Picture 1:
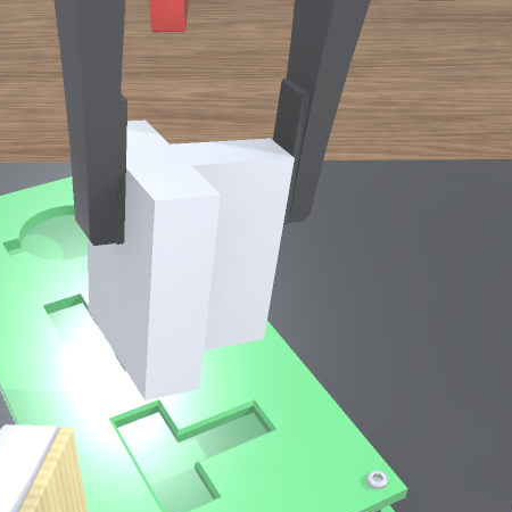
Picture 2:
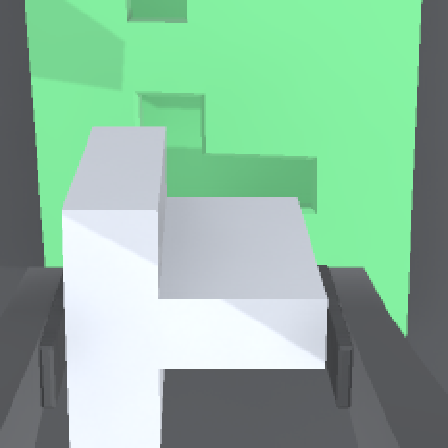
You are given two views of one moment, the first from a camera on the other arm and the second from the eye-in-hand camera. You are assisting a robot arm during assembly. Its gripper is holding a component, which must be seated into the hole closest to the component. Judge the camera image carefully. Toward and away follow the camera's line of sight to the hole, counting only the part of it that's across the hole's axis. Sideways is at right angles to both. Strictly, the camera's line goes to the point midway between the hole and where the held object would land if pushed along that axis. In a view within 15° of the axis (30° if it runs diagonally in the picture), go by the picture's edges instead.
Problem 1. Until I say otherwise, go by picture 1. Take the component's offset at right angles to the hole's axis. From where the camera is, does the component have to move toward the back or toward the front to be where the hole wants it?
front
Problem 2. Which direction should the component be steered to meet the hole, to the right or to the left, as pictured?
It should be steered to the right.
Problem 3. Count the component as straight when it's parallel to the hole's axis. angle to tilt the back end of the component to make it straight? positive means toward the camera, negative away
+8°
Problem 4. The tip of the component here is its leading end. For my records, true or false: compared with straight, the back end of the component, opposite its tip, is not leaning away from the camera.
False
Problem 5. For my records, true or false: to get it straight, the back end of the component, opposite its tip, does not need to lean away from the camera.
True
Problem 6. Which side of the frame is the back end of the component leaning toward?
Right
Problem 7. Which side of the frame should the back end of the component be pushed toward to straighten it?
Left
